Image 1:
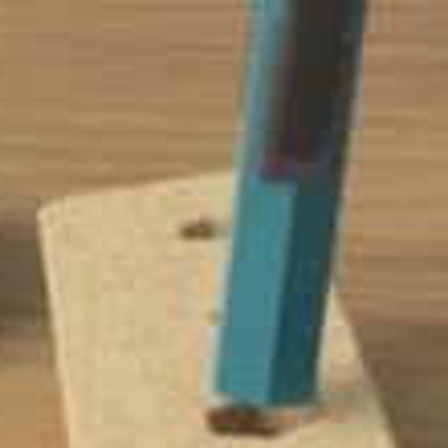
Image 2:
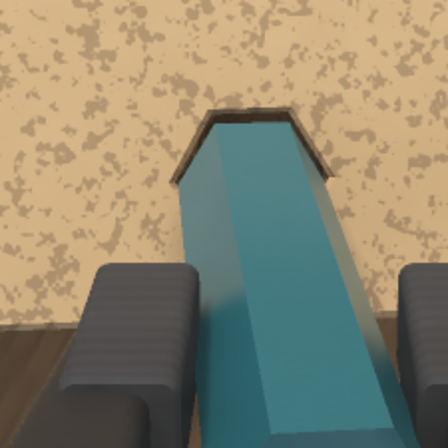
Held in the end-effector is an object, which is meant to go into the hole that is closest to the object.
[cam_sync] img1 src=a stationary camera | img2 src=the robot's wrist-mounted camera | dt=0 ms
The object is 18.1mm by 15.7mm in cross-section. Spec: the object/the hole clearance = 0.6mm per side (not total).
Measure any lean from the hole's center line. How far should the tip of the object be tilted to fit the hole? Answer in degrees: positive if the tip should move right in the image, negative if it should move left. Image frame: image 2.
+6°
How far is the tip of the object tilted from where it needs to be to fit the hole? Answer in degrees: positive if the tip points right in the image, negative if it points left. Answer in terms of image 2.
-6°
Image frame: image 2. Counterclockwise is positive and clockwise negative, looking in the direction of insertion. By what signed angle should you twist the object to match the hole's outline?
+2°
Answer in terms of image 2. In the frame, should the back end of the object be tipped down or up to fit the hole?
up
